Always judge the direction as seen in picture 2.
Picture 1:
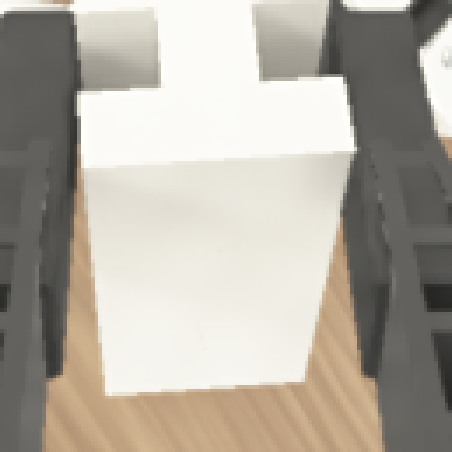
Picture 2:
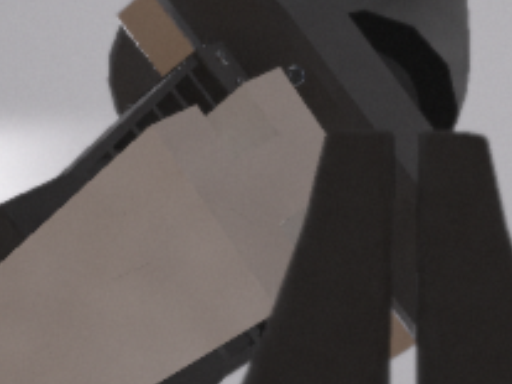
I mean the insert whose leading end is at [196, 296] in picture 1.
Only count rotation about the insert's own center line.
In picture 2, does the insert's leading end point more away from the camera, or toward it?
toward
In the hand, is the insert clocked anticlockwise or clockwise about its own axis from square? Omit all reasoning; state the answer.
clockwise
